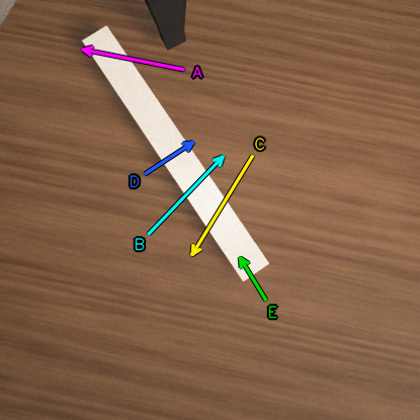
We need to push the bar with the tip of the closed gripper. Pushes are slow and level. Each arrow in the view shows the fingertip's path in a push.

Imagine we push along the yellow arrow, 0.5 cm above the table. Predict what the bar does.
It slides, and turns clockwise by about 25° (seen from above).
